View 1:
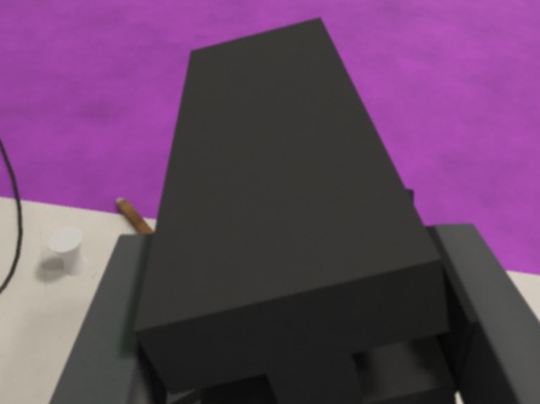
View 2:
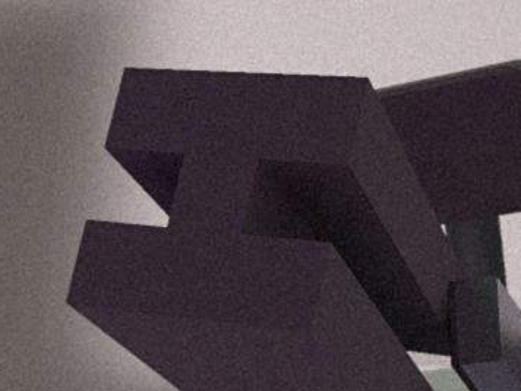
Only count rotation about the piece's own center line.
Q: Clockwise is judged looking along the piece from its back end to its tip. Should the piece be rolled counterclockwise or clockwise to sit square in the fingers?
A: Clockwise
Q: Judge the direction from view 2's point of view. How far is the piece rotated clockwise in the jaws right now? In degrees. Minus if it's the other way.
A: 14
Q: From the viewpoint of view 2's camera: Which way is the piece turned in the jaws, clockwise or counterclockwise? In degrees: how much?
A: Clockwise, 14°
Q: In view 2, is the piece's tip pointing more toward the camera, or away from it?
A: Toward
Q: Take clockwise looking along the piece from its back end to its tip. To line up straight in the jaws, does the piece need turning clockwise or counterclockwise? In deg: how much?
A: Clockwise, 14°
